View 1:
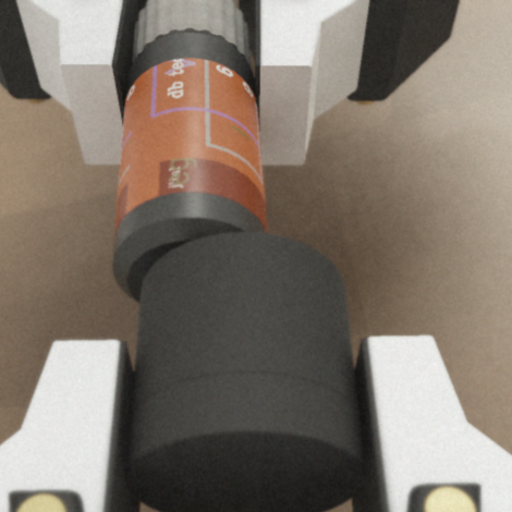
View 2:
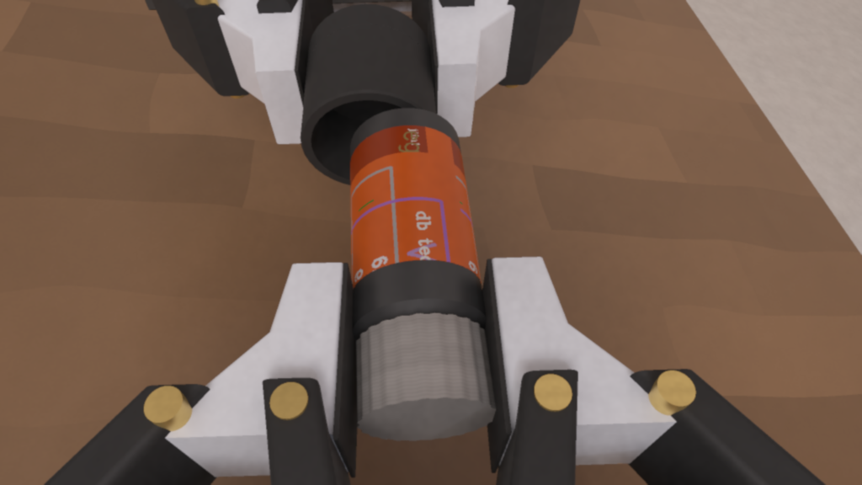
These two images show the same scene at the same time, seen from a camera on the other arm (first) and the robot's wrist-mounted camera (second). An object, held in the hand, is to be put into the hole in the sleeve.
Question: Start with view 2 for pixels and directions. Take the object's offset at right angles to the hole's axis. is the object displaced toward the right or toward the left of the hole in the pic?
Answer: toward the right
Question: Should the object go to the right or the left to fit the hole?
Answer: It should go to the left.
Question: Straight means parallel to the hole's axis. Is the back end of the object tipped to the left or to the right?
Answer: right
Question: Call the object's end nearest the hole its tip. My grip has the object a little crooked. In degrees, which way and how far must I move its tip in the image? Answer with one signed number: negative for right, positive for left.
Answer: -2°
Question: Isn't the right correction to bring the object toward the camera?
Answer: No
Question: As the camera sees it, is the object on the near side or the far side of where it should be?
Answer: the near side
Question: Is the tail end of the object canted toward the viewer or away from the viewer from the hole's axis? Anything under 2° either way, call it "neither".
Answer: neither
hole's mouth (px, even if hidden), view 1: (243, 297)
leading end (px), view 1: (191, 282)
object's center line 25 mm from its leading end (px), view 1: (191, 152)
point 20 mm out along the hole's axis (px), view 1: (242, 188)
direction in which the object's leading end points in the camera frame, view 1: [0.05, 0.81, -0.58]
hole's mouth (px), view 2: (370, 144)
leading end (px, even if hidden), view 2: (404, 141)
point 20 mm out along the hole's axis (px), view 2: (369, 227)
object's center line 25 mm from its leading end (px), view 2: (413, 249)
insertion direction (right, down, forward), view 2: [-0.05, -0.83, 0.56]
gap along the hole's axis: 1.2 mm
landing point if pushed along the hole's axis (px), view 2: (404, 137)
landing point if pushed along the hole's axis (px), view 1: (191, 289)
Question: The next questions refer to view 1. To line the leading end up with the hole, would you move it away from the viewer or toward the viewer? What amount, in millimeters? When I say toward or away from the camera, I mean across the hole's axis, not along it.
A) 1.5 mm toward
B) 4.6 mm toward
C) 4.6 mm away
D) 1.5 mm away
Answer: D
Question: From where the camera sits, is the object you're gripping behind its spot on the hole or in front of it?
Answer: In front
